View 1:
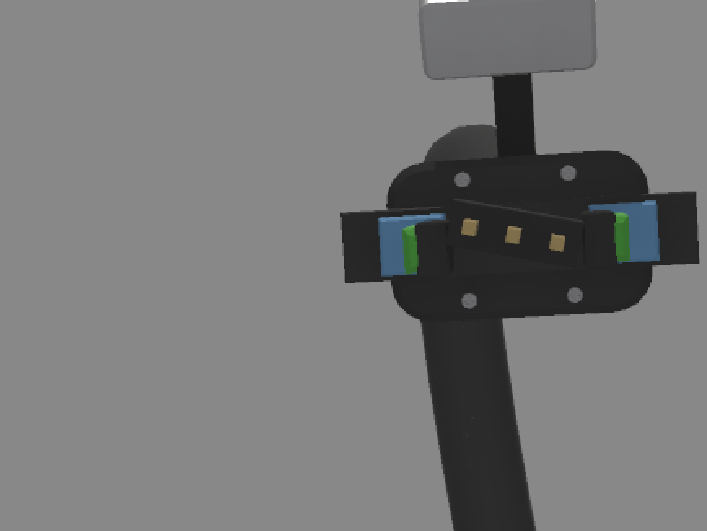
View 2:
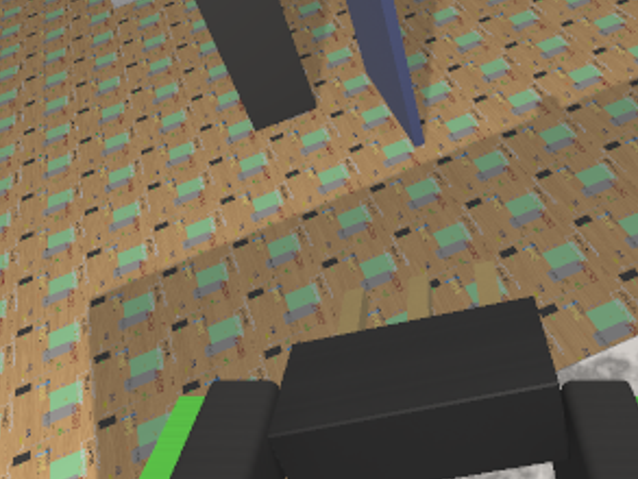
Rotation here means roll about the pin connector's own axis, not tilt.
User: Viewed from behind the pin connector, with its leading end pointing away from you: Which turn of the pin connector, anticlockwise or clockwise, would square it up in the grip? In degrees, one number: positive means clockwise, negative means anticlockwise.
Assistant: 13
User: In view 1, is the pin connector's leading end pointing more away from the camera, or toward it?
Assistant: Toward
